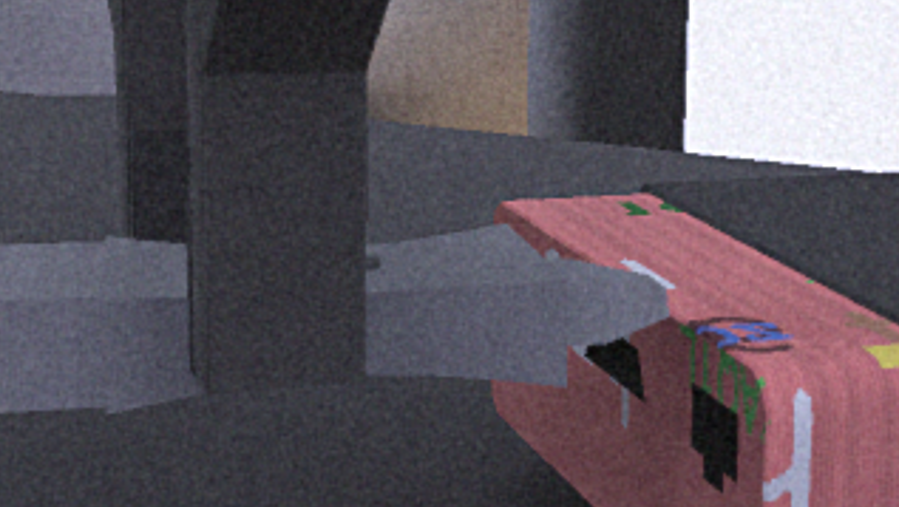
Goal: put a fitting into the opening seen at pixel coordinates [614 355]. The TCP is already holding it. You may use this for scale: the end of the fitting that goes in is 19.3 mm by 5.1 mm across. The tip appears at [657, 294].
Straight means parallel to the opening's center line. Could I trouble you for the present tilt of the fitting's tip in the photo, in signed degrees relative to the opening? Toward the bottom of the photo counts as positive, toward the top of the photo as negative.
+2°
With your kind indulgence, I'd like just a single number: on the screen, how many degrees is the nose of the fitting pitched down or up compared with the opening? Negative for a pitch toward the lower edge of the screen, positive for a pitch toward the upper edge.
-2°
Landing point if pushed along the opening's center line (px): [698, 291]
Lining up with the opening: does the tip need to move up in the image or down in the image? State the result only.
Down
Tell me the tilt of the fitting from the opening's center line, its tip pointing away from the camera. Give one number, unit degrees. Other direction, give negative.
-7
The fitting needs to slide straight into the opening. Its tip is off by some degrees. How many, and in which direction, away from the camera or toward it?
7 degrees, toward the camera.
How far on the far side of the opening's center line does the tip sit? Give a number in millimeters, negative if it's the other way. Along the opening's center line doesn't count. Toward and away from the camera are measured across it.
-26.2
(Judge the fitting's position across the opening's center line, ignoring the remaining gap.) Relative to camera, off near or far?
Near
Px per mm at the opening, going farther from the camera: 3.0
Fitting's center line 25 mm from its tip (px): [400, 305]
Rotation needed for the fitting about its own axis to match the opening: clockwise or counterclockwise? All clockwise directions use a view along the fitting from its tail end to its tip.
Clockwise
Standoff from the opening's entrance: 4.4 mm
